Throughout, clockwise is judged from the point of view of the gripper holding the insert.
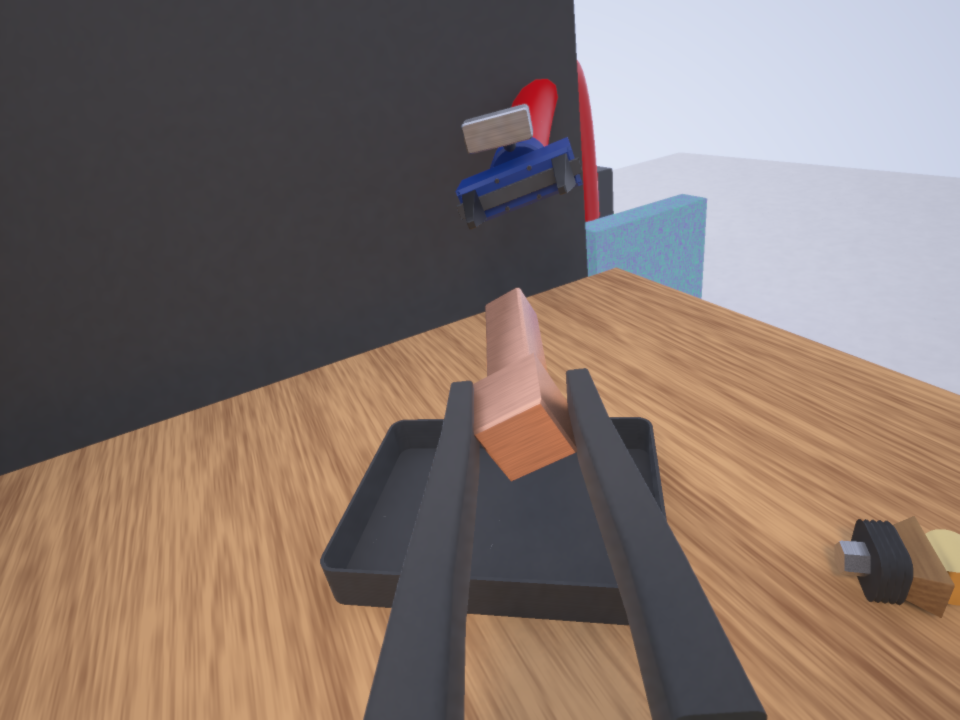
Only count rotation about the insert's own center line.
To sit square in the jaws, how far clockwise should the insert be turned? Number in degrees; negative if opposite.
25
